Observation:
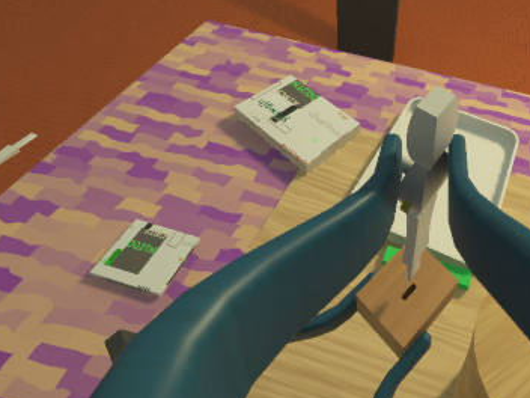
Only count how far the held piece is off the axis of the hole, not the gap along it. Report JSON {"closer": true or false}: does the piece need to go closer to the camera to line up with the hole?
{"closer": true}

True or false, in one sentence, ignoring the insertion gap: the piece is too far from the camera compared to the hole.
True, it is too far from the camera.

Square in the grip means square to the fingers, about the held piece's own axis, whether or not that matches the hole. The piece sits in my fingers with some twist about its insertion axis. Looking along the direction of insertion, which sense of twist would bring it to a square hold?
Counterclockwise

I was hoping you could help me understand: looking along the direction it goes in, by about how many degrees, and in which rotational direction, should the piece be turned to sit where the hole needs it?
9.3° clockwise

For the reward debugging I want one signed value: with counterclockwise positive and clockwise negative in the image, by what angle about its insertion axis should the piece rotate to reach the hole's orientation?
-9.3°
